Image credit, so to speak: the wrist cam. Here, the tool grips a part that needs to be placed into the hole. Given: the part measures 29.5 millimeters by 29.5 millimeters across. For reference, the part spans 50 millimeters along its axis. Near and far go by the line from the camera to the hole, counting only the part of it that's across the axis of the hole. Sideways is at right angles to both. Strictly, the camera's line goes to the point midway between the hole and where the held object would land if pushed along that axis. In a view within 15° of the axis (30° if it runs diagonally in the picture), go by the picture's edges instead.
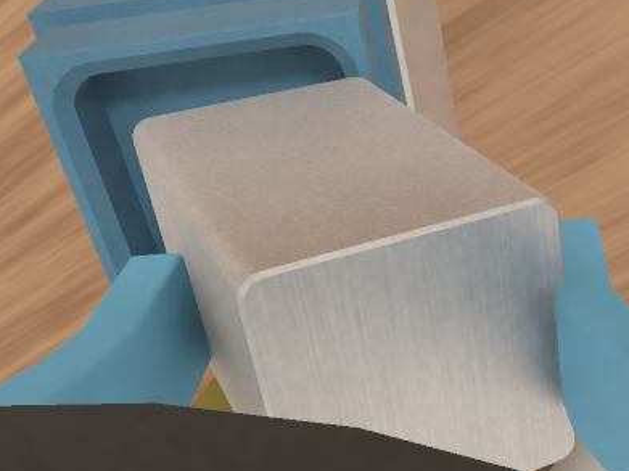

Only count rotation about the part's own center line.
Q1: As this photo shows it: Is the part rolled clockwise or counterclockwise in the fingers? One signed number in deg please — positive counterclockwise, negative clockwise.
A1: 0
